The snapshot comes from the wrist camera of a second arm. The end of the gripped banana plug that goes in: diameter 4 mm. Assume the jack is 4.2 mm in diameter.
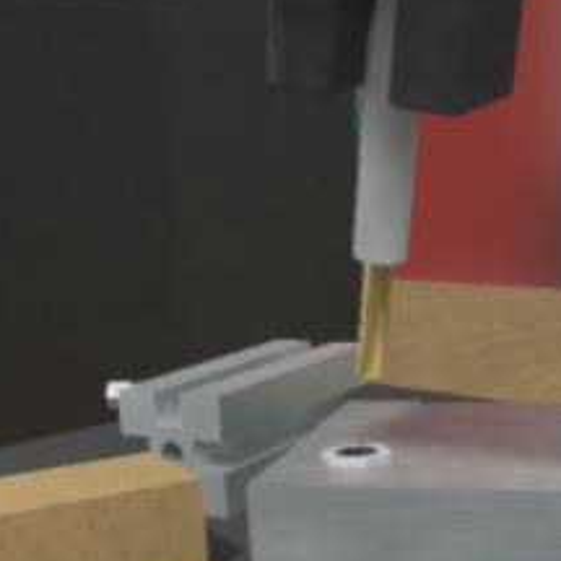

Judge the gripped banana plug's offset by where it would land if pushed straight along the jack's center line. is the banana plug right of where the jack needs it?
yes
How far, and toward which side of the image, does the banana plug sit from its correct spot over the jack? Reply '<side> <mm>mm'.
right 2.5mm
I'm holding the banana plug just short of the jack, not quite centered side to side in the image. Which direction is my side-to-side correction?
Leftward.
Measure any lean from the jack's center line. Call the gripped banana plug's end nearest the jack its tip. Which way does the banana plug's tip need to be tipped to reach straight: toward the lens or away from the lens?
Toward the lens, by 12°.
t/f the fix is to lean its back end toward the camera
false
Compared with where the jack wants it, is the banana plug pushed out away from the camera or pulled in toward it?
Pushed out
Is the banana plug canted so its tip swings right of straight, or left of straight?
Left
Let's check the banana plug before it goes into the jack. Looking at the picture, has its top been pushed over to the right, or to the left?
Right
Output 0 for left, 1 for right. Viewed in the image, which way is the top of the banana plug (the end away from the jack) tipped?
1
